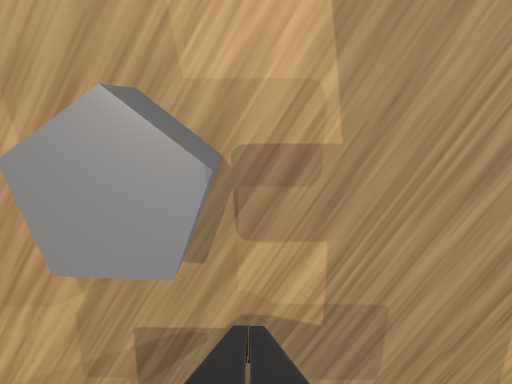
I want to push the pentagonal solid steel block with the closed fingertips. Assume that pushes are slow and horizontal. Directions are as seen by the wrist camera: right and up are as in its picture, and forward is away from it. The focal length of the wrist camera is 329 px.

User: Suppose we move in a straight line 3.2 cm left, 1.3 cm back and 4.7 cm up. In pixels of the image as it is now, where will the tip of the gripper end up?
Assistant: [154, 208]

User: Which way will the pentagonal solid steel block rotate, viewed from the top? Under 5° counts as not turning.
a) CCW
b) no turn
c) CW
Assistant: b

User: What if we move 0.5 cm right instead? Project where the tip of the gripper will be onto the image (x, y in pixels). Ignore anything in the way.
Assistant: [261, 328]
